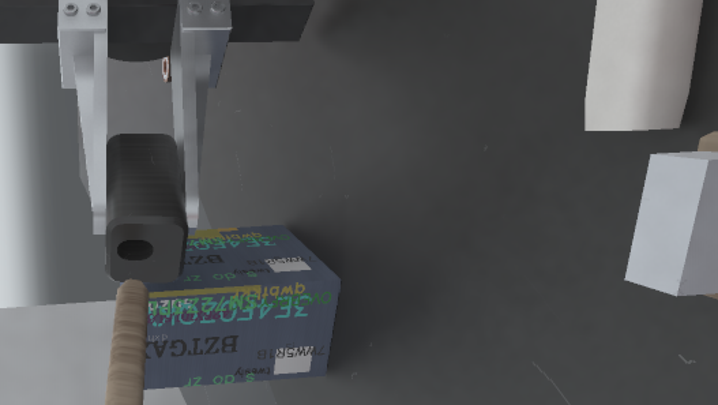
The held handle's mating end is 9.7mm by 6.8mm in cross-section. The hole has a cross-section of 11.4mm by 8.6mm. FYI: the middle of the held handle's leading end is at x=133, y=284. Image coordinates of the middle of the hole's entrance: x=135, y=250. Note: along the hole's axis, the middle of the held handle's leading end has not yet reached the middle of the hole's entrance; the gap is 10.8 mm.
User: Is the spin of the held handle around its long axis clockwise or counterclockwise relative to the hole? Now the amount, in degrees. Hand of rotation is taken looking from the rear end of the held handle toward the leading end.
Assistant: clockwise, 5.8°

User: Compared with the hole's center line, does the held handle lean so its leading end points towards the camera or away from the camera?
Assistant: away

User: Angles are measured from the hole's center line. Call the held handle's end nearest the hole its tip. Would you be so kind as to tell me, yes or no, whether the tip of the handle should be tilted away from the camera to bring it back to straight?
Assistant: No

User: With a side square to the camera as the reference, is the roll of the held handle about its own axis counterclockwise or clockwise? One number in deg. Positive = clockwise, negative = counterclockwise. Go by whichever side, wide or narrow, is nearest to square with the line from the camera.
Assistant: 4.8

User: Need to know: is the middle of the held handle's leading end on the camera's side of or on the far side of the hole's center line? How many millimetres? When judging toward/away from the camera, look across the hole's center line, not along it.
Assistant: far side, 4.4 mm

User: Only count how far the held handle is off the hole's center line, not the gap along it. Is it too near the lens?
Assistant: No

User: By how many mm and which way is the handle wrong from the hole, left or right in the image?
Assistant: 0.9 mm left

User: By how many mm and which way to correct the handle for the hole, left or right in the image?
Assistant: 0.9 mm right

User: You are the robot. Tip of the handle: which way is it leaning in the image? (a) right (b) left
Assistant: a

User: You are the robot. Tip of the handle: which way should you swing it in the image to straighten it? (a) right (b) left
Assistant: b
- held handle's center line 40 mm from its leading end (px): x=125, y=384
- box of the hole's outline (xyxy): [117, 239, 153, 260]
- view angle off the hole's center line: 41.5°
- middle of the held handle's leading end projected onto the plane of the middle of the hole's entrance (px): x=132, y=260
